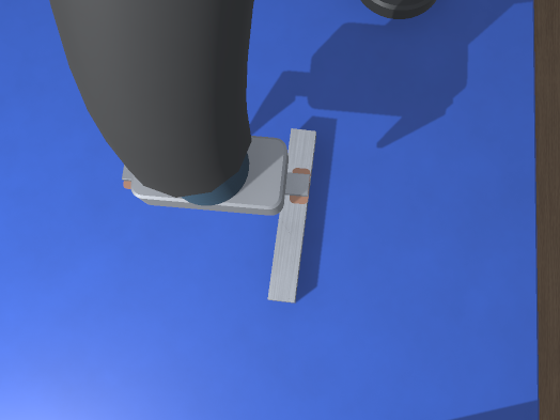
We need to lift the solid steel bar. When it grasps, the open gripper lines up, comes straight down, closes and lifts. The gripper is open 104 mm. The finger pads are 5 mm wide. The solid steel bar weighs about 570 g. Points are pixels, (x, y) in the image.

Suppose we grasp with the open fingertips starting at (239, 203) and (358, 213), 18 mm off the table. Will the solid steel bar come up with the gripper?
Yes.
